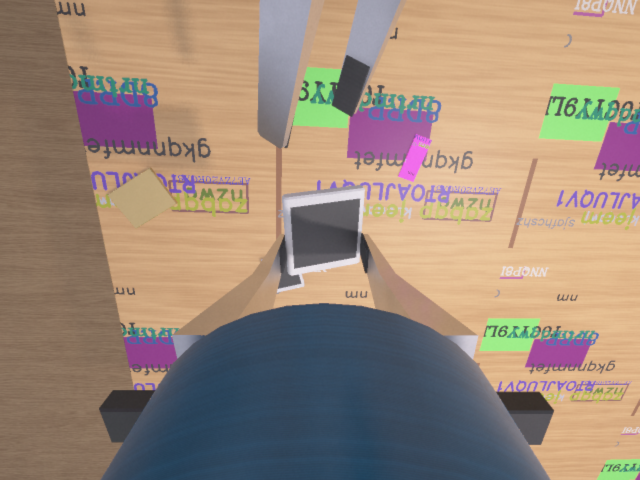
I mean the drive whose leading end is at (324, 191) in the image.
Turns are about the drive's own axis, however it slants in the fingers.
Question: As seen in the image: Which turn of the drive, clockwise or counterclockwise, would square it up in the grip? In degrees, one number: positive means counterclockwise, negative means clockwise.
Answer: -17.1
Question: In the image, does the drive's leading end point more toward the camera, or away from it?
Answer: Toward
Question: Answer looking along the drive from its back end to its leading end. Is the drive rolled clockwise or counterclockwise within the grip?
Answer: Clockwise
